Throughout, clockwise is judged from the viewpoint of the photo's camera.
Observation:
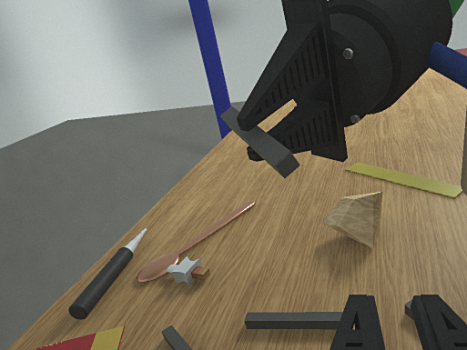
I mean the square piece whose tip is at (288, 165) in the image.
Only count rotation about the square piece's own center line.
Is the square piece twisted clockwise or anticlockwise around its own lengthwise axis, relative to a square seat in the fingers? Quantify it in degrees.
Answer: anticlockwise, 18 deg

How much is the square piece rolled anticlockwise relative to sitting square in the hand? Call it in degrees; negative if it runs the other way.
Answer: 18
